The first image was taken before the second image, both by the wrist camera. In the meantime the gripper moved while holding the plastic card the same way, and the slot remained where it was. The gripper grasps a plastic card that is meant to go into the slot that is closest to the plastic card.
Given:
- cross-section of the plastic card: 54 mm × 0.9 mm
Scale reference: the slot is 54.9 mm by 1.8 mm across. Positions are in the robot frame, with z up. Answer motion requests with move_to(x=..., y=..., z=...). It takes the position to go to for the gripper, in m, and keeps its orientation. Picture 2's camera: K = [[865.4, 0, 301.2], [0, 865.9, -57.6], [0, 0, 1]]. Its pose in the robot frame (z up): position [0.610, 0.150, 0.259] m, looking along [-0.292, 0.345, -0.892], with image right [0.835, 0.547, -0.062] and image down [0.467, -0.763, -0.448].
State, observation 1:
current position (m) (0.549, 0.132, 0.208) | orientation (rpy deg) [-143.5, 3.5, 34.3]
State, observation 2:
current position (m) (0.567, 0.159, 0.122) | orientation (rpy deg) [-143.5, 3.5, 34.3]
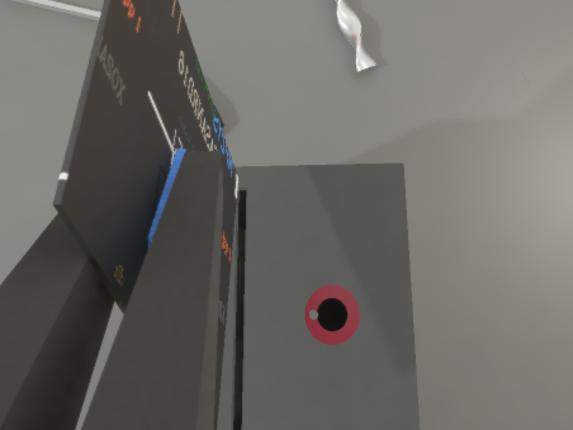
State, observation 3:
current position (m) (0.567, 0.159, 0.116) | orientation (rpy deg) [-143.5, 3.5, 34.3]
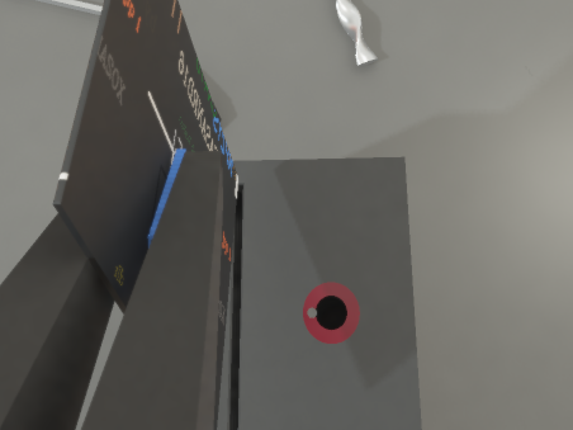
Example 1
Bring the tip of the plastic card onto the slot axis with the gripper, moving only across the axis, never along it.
move_to(x=0.568, y=0.157, z=0.116)
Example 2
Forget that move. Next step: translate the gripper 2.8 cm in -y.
move_to(x=0.567, y=0.131, z=0.116)
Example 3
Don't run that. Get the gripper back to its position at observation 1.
move_to(x=0.549, y=0.132, z=0.208)
